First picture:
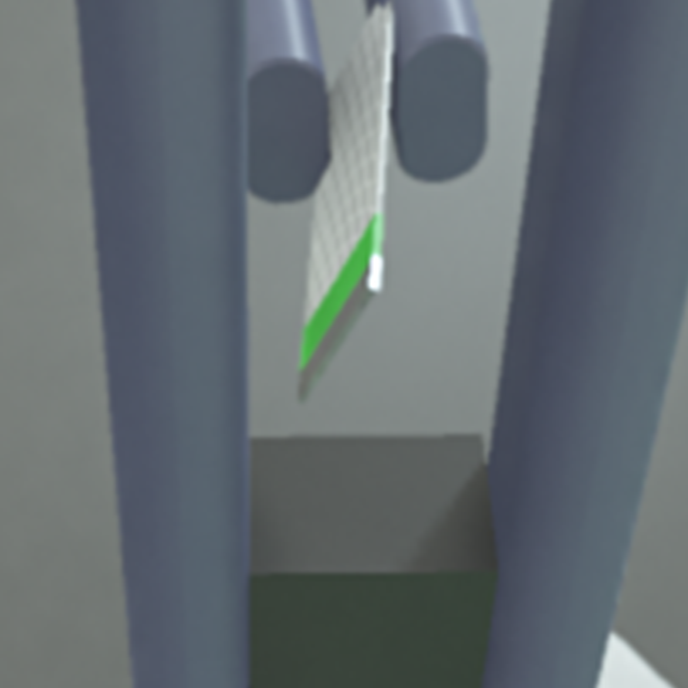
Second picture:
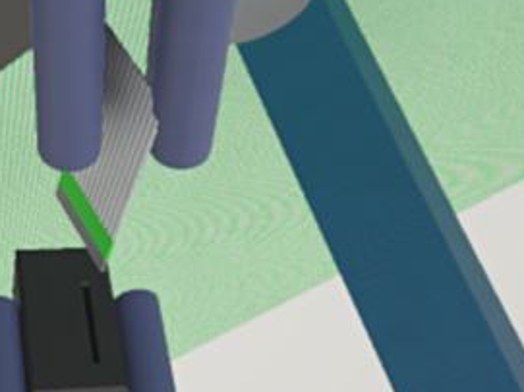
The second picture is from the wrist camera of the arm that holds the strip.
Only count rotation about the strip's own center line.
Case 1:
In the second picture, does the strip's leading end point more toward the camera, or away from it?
away
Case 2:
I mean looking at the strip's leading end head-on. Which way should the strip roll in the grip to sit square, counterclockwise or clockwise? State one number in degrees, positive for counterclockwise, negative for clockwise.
27
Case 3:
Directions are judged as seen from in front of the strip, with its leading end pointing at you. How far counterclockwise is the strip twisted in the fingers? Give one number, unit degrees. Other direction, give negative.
-27
